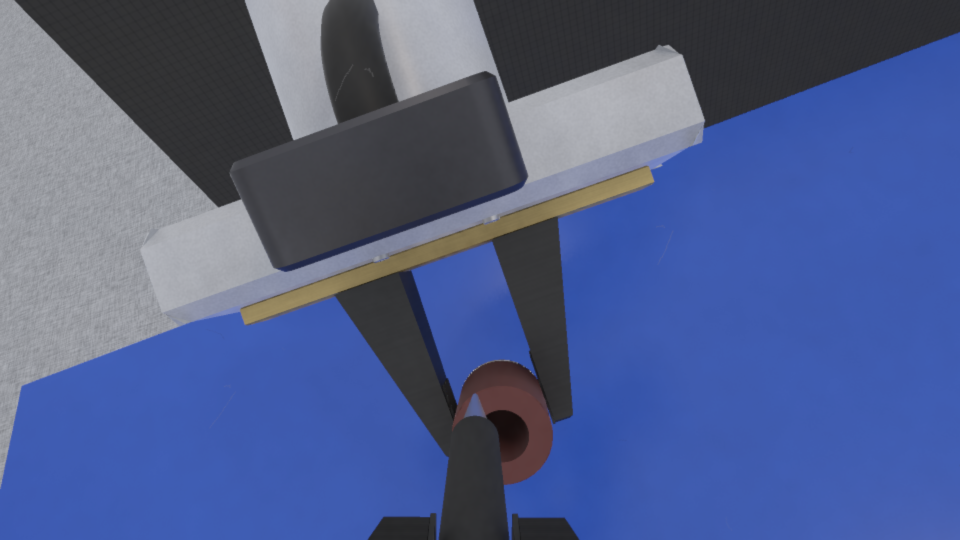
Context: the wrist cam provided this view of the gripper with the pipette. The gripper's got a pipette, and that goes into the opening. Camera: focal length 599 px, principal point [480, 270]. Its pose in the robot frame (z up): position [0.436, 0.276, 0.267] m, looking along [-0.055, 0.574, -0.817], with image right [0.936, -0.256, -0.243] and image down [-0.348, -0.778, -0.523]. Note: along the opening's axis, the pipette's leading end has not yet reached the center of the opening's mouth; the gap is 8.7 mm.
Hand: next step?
Tilt the pipette's tail end 2.2° left, pivoting on its tip. Move the pipette 8 mm right and 13 mm away from the camera. Then push it straight in.
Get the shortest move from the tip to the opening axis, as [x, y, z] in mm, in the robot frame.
[2.0, -12.2, -9.5]
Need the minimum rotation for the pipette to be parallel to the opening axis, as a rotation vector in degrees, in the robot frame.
[-1, -2, -1]
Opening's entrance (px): [502, 436]
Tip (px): [475, 396]
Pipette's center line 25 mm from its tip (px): [474, 427]
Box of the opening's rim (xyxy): [475, 409, 529, 462]
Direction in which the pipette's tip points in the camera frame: [-0.01, -0.06, 1.00]
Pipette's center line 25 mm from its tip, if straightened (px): [470, 427]
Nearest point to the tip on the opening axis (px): [502, 447]
